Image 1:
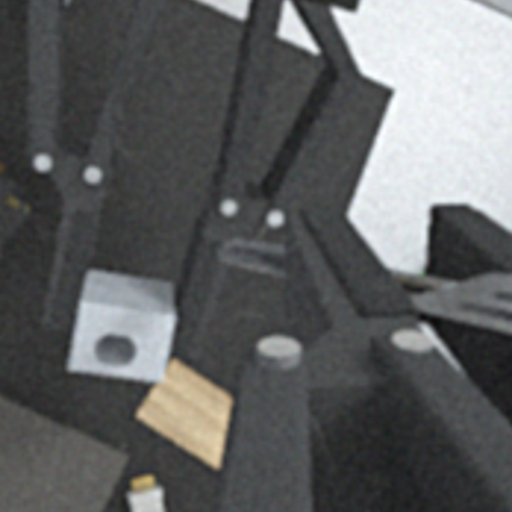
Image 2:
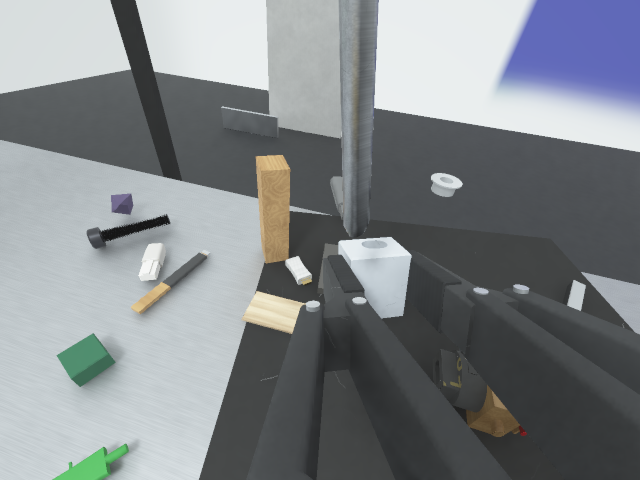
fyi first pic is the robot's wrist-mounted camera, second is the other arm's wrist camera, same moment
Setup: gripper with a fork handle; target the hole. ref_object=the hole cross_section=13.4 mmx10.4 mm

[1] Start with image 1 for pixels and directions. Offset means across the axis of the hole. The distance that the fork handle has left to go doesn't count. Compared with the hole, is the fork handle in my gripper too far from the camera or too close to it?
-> It's too close to the camera.
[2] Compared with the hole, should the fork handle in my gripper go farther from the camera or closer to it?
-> It should go farther from the camera.
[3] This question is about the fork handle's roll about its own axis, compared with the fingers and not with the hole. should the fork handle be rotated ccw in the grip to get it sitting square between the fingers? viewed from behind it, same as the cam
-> no
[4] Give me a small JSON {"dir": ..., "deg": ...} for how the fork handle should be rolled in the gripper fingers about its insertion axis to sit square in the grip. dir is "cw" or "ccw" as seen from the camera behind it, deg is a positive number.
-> {"dir": "cw", "deg": 11.7}
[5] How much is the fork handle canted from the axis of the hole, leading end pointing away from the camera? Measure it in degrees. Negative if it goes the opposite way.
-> 10.7
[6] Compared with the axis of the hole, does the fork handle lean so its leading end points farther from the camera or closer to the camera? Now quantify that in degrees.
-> 10.7° farther
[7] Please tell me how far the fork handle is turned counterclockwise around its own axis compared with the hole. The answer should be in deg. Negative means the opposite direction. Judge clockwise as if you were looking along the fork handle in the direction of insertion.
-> 22.5
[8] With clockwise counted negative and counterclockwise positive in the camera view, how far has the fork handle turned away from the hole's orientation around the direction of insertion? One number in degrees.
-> +22.5°
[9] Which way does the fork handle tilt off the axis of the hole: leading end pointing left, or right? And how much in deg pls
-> 10.3° left
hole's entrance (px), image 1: [115, 350]
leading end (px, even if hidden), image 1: [228, 250]
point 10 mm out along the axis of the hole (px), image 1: [114, 362]
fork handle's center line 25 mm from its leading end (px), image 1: [254, 255]
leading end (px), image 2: [356, 233]
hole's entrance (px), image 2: [374, 244]
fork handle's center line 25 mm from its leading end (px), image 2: [357, 157]
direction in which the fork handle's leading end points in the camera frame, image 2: [0.07, 0.80, 0.60]
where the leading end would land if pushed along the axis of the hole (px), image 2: [352, 297]
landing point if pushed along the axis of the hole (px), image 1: [220, 230]
